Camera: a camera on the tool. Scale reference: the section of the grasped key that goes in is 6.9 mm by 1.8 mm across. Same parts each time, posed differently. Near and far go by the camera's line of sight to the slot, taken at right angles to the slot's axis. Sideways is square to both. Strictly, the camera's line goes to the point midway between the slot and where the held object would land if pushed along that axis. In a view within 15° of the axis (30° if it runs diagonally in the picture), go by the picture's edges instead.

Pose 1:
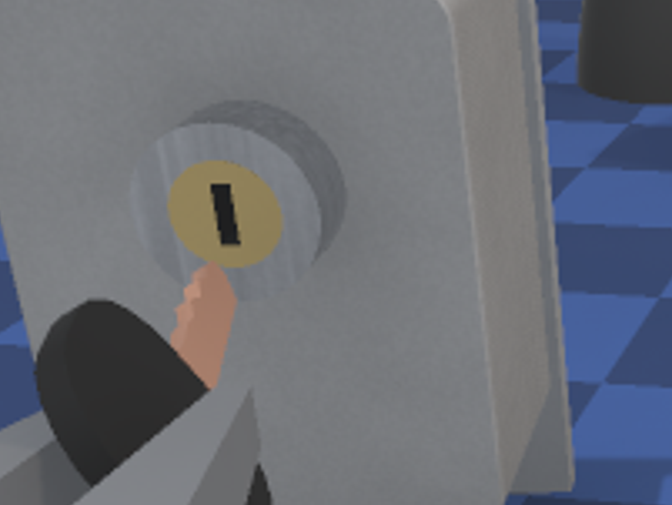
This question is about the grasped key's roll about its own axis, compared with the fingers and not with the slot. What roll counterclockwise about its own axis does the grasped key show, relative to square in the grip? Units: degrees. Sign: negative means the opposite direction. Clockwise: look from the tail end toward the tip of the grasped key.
28
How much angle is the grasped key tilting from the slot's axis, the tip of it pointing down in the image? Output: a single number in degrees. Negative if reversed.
0

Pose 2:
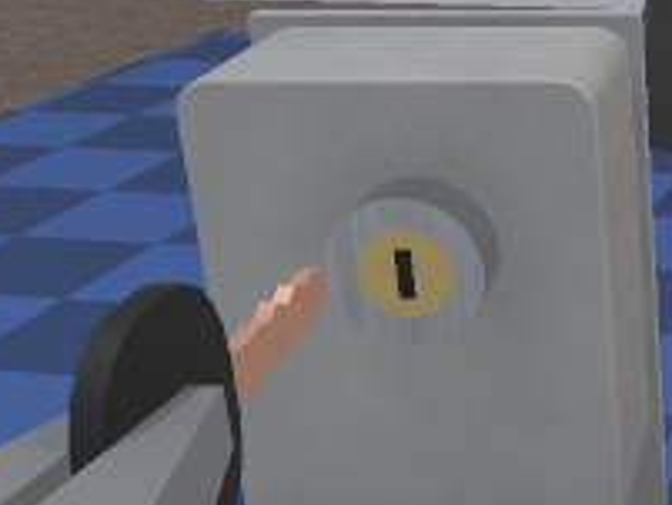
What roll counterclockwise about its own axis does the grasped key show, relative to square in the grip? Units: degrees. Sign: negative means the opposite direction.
0
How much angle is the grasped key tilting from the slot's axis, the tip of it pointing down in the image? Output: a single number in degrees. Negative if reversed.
0

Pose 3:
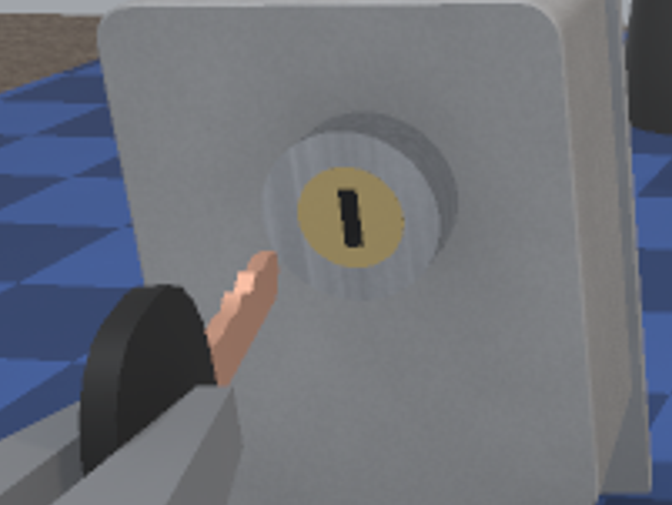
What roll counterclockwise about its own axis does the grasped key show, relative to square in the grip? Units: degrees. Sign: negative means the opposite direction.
0
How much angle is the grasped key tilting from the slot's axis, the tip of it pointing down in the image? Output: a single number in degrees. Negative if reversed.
-3

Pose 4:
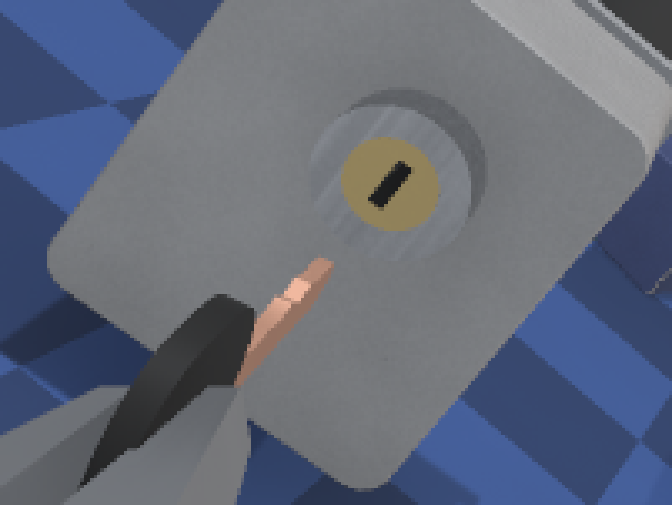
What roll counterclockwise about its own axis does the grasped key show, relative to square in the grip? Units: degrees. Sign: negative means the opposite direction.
-28
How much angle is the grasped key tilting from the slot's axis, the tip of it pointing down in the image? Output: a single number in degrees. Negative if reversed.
-2

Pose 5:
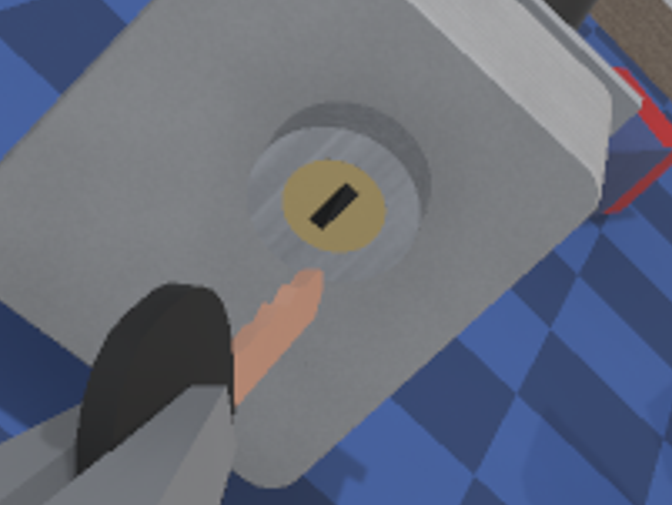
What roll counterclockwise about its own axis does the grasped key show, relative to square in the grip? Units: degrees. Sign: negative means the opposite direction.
-7
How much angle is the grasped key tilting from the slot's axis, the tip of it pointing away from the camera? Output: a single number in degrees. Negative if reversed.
2

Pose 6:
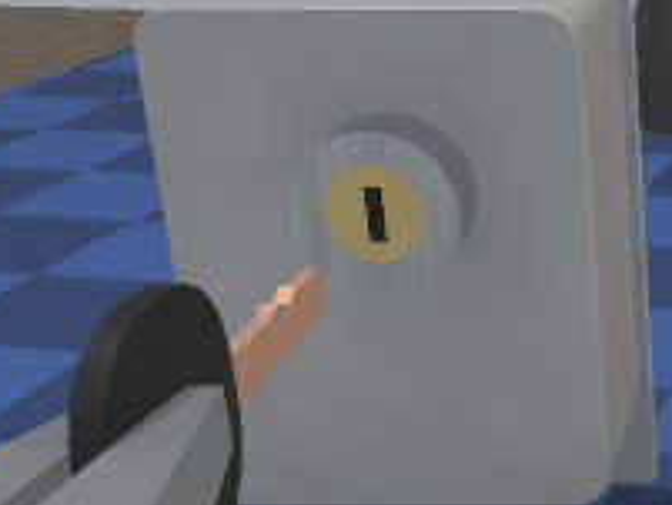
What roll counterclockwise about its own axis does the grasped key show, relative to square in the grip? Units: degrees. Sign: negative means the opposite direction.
0
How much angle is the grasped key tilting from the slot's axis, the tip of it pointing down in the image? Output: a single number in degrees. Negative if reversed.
0

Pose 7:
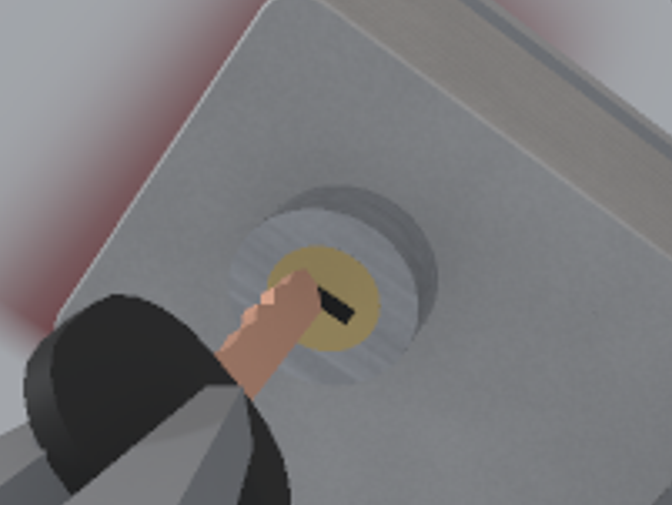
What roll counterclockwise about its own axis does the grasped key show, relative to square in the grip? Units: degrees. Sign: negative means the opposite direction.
30
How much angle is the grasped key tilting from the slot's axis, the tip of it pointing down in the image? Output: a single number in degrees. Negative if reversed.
0
